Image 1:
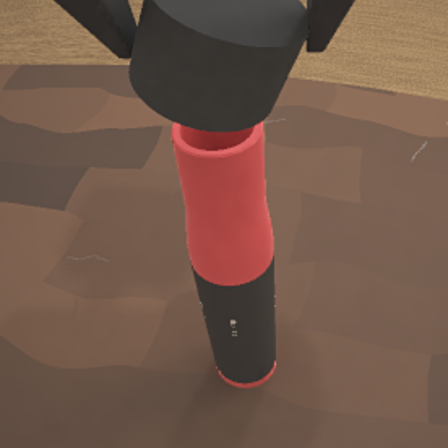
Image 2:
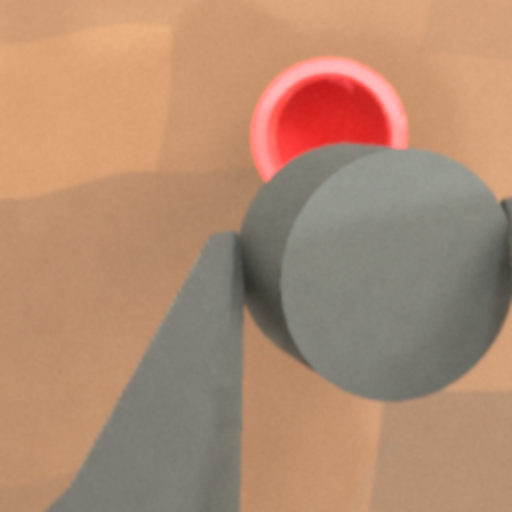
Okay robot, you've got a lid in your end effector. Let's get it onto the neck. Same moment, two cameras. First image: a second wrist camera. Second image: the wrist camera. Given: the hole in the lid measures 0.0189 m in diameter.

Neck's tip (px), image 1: (216, 126)
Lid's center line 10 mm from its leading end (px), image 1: (221, 28)
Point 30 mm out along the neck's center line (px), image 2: (321, 142)
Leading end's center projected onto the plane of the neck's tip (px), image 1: (213, 167)
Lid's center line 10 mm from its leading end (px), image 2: (380, 269)
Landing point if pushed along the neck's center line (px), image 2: (345, 239)
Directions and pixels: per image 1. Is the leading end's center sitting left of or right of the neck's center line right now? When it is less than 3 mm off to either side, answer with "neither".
neither
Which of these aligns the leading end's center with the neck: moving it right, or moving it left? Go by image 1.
Right
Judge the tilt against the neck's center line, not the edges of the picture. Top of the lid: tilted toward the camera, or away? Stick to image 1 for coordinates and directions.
Toward
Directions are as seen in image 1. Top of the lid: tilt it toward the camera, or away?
Away
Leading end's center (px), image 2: (344, 256)
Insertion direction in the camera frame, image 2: [0.03, -0.18, 0.98]
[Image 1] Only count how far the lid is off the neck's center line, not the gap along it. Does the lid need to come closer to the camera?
No.
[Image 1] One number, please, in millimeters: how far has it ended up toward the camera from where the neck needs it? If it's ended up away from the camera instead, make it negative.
+12 mm
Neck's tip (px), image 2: (328, 137)
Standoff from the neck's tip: 18 mm
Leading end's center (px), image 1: (203, 81)
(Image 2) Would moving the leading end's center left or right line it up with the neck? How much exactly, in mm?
2 mm left
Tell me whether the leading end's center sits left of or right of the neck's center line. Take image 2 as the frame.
Right
